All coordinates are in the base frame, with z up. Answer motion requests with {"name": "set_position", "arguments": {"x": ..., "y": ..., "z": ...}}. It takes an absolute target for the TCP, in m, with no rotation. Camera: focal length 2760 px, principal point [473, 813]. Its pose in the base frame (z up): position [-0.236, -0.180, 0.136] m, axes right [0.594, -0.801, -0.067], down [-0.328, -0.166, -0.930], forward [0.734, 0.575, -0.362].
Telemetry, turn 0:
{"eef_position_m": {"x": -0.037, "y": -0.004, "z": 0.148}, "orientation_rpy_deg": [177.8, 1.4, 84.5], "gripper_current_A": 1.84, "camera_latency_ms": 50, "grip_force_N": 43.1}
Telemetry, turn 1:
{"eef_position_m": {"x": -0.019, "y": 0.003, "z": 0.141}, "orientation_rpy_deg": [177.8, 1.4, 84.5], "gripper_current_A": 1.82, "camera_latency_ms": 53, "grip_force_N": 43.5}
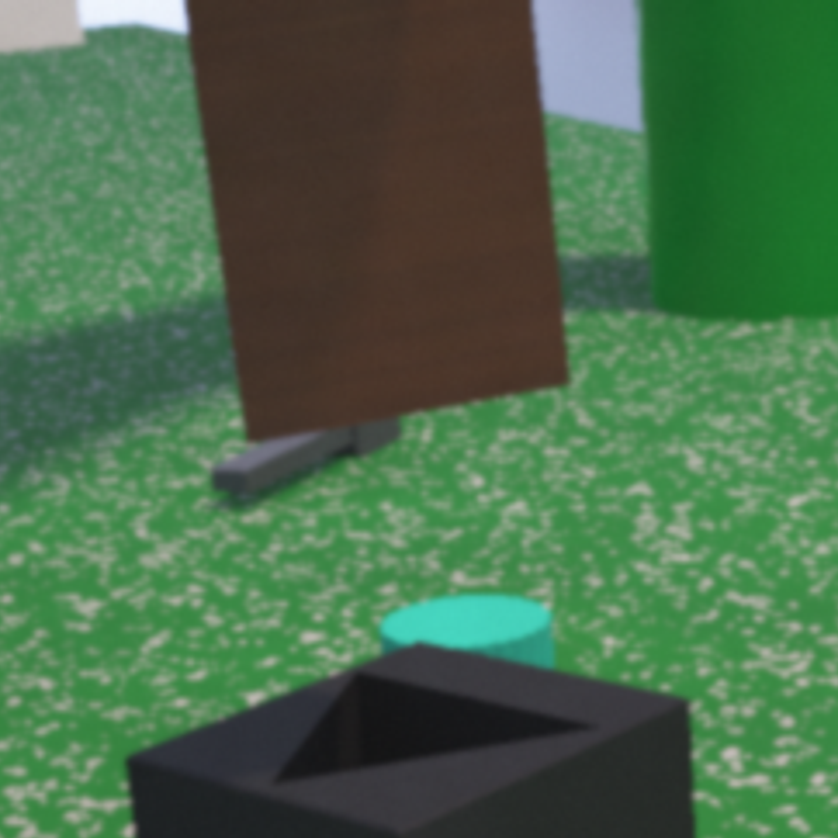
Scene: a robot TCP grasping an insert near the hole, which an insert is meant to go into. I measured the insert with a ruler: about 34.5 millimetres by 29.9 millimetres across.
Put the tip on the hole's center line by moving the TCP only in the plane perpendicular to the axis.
{"name": "set_position", "arguments": {"x": -0.019, "y": 0.003, "z": 0.141}}
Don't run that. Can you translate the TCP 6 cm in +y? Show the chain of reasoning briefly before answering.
Now at {"x": -0.019, "y": 0.003, "z": 0.141}
Move by {"x": 0.000, "y": 0.060, "z": 0.000}
x: -0.019 + 0.000 = -0.019
y: 0.003 + 0.060 = 0.063
z: 0.141 + 0.000 = 0.141
So: {"name": "set_position", "arguments": {"x": -0.019, "y": 0.063, "z": 0.141}}
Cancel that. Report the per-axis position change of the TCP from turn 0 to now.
{"x": 0.018, "y": 0.007, "z": -0.007}
